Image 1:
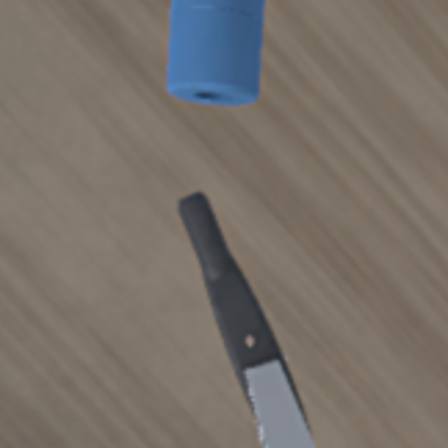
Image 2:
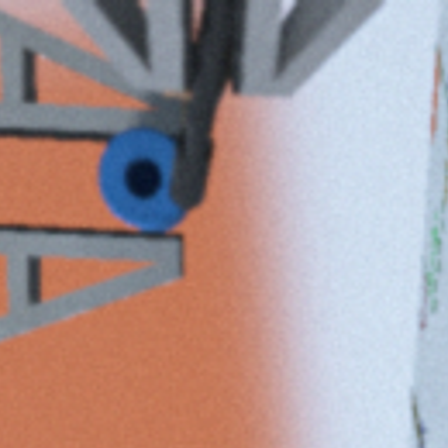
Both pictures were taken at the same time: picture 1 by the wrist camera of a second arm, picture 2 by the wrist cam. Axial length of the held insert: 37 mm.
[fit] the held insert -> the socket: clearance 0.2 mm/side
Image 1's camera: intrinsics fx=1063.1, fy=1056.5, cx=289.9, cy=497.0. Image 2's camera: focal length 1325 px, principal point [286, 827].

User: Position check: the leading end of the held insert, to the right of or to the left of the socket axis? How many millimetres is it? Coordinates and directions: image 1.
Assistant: 2.0 mm left
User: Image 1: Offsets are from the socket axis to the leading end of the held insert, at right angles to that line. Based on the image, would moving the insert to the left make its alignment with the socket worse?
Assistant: Yes
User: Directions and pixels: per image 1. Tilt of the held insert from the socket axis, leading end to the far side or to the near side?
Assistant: Near side
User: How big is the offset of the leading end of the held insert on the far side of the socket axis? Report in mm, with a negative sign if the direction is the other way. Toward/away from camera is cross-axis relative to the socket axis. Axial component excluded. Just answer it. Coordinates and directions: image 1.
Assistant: 4.8
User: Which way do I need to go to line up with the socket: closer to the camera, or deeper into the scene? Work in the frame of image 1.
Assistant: Closer to the camera.
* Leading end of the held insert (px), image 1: [189, 195]
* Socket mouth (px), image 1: [212, 96]
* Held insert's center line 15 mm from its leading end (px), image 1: [240, 317]
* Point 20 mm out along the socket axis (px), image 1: [202, 284]
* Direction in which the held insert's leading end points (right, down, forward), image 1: [-0.37, -0.88, -0.28]
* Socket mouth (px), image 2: [143, 177]
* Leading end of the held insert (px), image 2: [186, 197]
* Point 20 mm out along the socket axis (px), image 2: [134, 165]
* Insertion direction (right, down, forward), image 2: [-0.05, -0.39, 0.92]
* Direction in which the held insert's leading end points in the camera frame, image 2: [-0.16, 0.05, 0.99]
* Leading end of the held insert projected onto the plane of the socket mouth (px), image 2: [187, 201]
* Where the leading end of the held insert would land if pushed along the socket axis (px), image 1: [193, 103]
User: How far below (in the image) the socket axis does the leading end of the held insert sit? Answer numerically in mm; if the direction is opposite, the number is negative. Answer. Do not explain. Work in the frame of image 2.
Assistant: 2.3
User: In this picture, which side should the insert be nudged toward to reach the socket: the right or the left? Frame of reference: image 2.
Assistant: It should be nudged toward the left.
